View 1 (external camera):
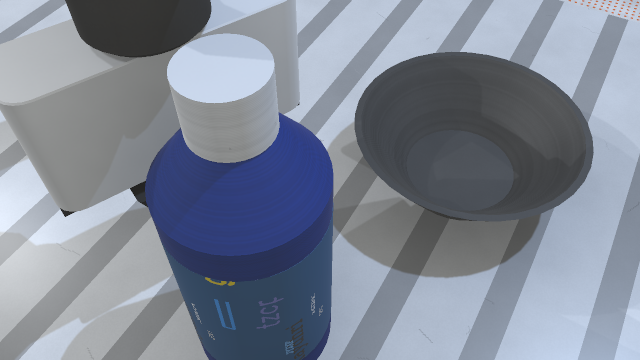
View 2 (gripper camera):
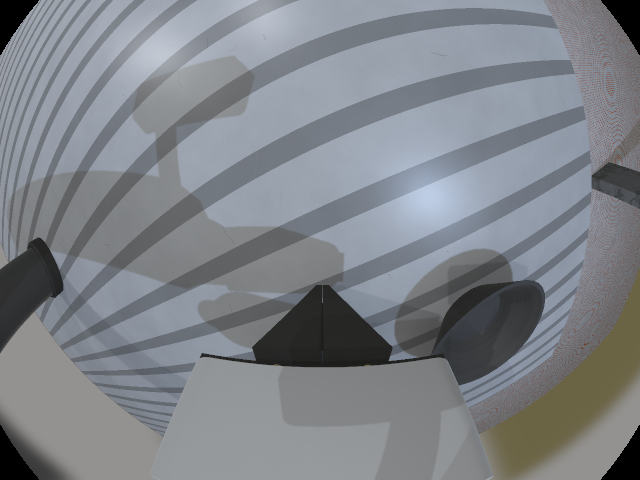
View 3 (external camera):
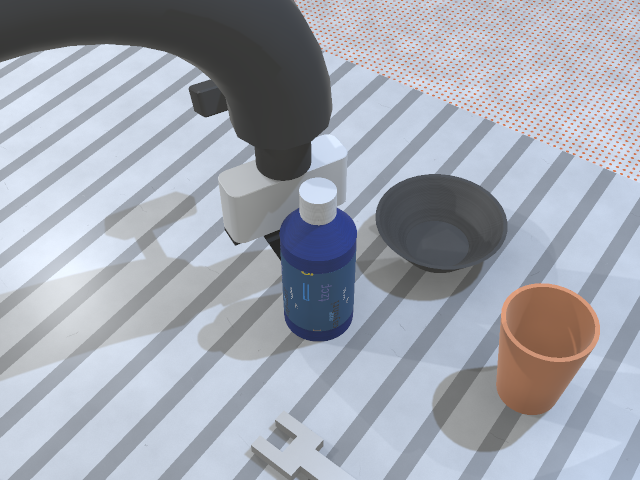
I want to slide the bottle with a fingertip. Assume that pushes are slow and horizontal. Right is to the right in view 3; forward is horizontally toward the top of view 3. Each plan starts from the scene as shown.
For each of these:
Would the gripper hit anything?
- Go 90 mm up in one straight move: No
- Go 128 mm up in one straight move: No
